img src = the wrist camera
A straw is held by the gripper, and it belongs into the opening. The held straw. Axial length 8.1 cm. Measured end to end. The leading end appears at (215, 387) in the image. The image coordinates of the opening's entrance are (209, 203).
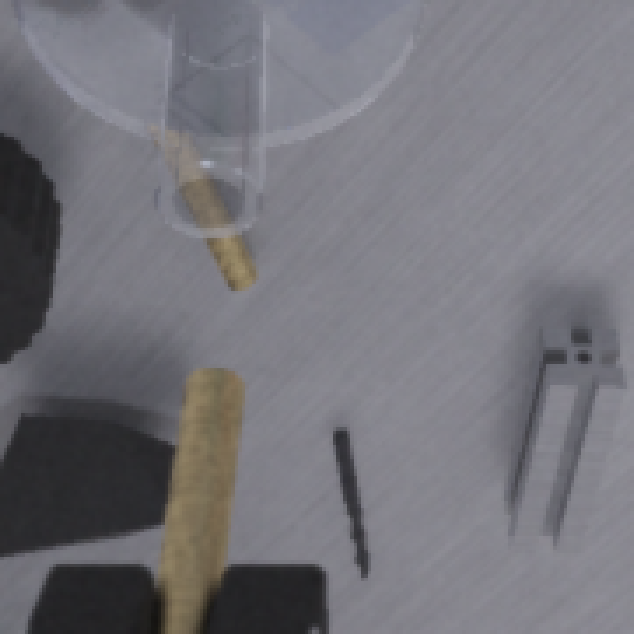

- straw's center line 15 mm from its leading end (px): (200, 506)
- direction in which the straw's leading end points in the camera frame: [0.00, -0.68, 0.74]
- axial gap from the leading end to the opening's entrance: 23.5 mm
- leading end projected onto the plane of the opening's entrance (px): (223, 226)
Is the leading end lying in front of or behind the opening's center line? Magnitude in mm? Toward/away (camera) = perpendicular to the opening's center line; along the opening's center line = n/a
3.4 mm behind
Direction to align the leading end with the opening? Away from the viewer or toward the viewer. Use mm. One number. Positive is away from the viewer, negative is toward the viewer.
-3.4
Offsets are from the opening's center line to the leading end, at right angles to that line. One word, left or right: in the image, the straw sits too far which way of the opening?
right
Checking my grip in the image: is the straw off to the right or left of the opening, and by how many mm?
Right, 1.7 mm
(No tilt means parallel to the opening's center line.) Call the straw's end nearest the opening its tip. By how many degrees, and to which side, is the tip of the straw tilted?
4° to the right
